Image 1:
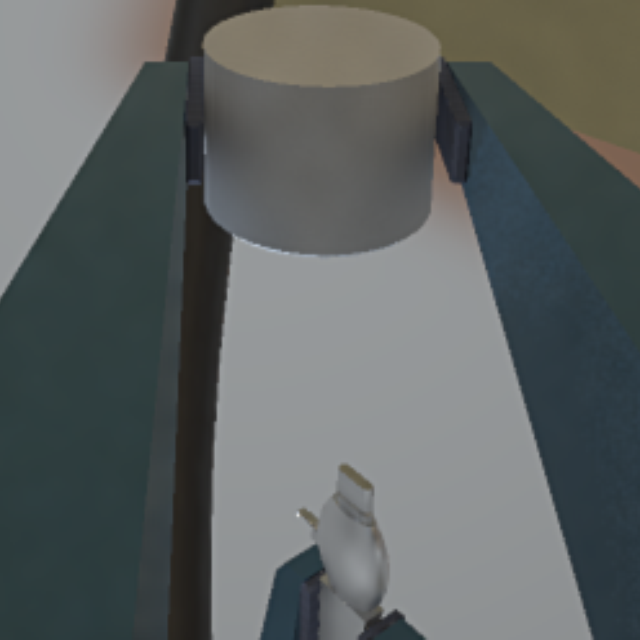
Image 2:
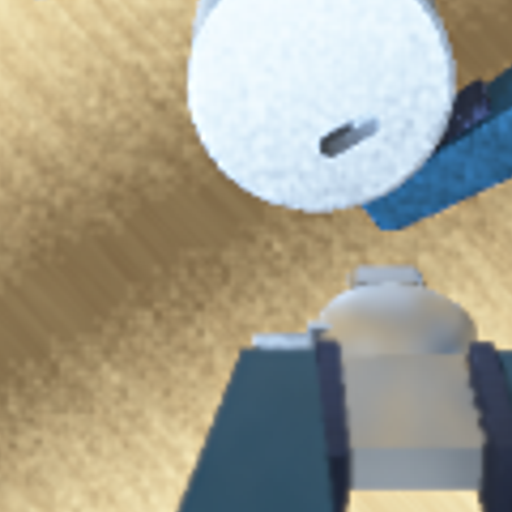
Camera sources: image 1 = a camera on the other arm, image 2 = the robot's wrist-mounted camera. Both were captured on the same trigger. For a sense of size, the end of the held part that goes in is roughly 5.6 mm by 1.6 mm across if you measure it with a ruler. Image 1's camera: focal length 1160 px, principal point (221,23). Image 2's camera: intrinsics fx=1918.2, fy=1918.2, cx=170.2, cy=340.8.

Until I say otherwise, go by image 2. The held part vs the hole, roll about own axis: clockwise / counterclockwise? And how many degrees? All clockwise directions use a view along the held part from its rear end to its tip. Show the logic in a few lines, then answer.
Across its tip, its midline runs from (348,276) to (421,275)
Matched to the hole, that would run from (353,293) to (416,258)
So it's rolled about 30° clockwise
Answer: clockwise, 30°
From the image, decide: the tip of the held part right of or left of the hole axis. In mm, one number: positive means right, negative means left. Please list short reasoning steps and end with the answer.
Tip at (384,275), hole at (349,134)
Gap along the axis ≈ 36.5 mm
Pushed straight in, it lands at (360,128)
Its miss has a component of 11.9 px right
Scale that way ≈ 10.83 px/mm
Offset = 11.9 / 10.83 = 1.1 mm
Answer: 1.1
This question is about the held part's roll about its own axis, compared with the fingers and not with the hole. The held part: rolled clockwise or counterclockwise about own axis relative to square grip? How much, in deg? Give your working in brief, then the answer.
Across its tip, its midline runs from (348,276) to (421,275)
Square in the fingers, that would run from (348,275) to (421,276)
So it's rolled about 1° counterclockwise
Answer: counterclockwise, 1°
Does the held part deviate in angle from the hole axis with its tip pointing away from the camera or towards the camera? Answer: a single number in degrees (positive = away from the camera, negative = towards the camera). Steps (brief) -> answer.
If it were straight, the held part would be seen about 22° from end-on
It's seen about 22° from end-on
Its rear end leans 22 - 22 = 0°
Answer: 0
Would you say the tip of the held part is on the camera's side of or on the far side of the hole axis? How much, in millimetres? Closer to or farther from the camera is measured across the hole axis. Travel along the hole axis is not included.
camera's side, 0.5 mm
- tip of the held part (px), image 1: (355,476)
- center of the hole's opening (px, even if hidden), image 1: (364,199)
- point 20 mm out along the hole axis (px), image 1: (358,354)
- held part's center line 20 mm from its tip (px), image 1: (350,606)
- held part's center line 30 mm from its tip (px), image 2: (414,460)
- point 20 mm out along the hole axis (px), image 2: (360,208)
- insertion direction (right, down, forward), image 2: [0.04, -0.41, 0.91]
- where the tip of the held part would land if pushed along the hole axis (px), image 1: (366,205)
